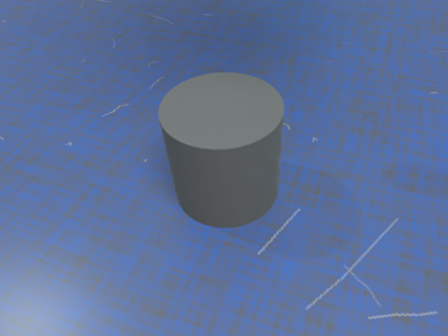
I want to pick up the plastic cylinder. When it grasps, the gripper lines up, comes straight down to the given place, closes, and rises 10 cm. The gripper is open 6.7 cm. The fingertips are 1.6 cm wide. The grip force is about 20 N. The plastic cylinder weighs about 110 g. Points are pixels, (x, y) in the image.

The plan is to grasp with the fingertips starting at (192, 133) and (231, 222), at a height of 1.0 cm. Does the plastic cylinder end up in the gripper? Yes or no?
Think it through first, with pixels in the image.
Way in: clear.
The fingers overlap it by 4.2 cm from their tips.
Width at the pads: 5.4 cm
Once gripped, the pads press on it head-on.
Weight: about 110 g
Center of mass: (224, 150), 0.8 cm horizontally from the middle of where it's gripped
The pads can hold that.
Answer: Yes
